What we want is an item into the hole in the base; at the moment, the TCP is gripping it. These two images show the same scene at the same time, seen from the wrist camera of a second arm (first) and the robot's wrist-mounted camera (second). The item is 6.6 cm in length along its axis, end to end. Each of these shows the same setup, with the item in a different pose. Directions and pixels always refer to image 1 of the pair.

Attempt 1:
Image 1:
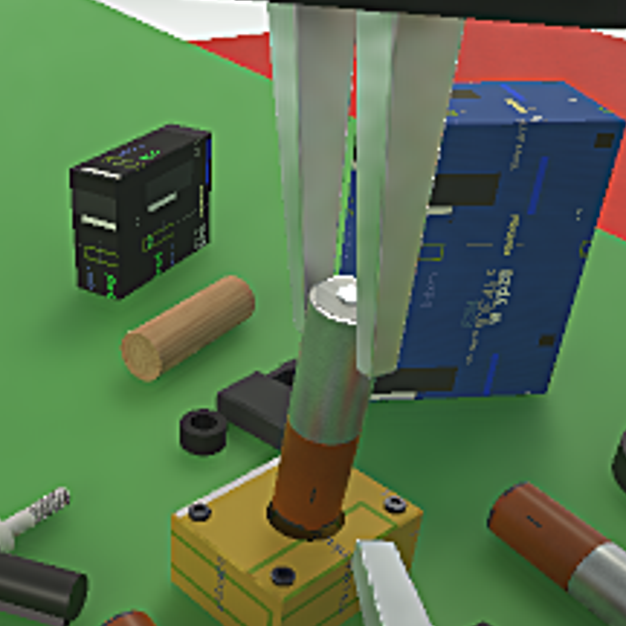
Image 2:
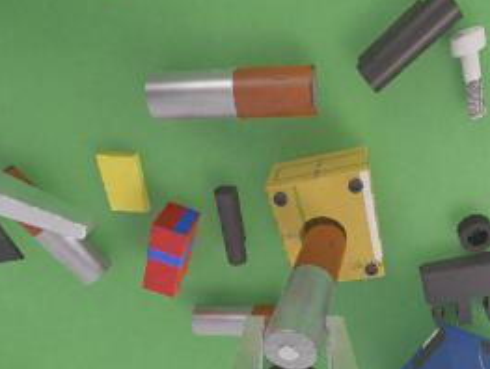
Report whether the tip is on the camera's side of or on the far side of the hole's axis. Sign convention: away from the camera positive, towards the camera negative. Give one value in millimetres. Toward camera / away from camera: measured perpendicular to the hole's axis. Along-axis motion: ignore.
1.8

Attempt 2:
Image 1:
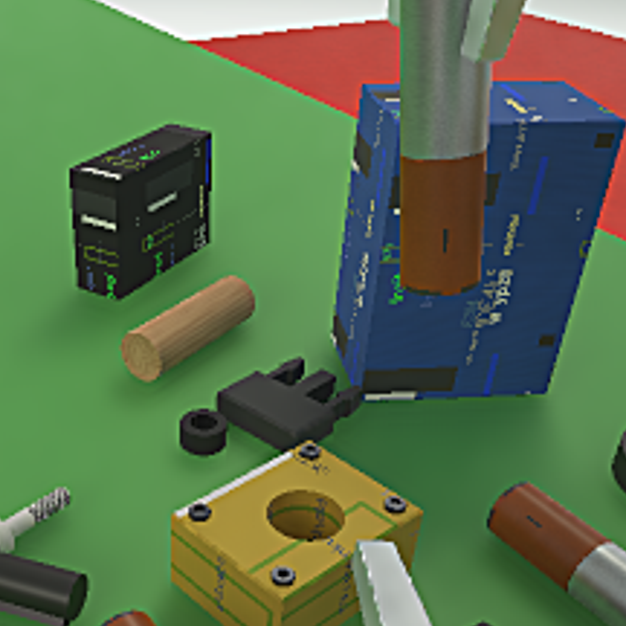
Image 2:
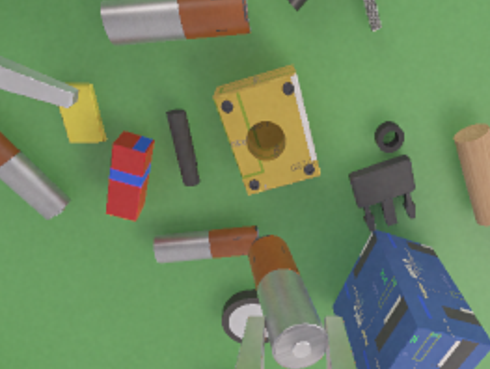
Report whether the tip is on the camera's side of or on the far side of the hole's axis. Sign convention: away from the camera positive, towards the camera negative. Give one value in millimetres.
18.0

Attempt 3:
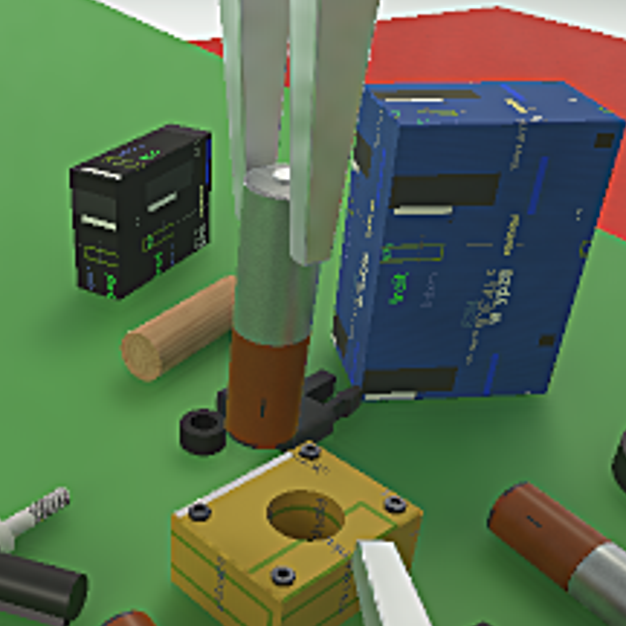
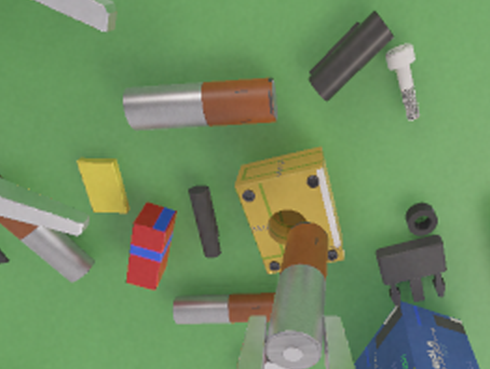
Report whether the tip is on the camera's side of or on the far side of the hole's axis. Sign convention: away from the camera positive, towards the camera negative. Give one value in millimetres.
3.0
